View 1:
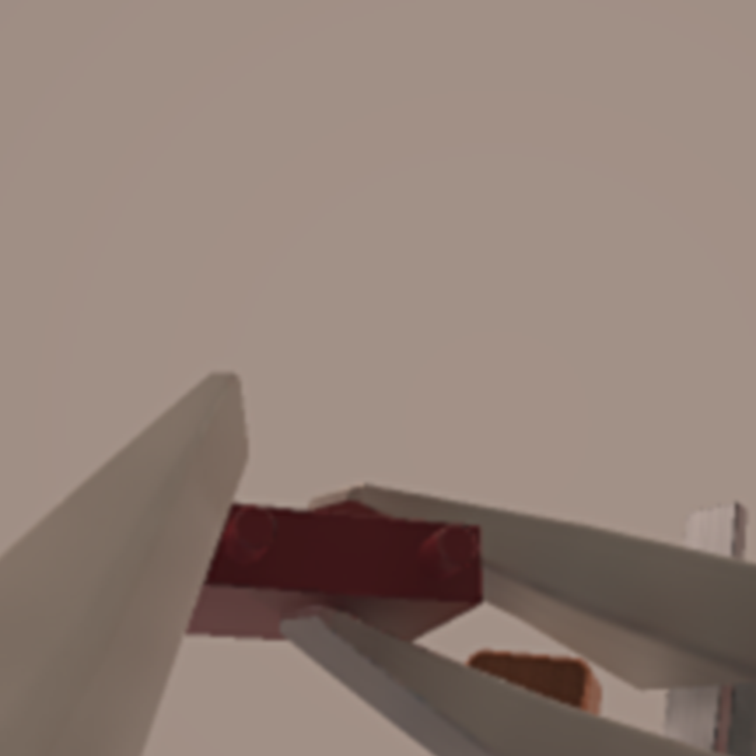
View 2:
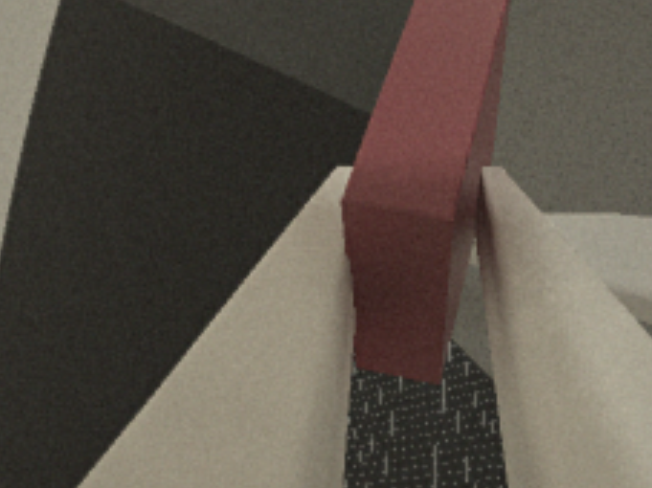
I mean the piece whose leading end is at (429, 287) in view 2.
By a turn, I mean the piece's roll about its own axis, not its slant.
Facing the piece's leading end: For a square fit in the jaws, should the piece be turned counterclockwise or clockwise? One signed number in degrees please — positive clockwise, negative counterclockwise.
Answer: 13
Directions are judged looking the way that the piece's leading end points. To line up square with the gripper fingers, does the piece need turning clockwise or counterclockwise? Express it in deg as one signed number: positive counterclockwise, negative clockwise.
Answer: 13
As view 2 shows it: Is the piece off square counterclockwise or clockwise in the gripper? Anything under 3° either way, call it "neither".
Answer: clockwise
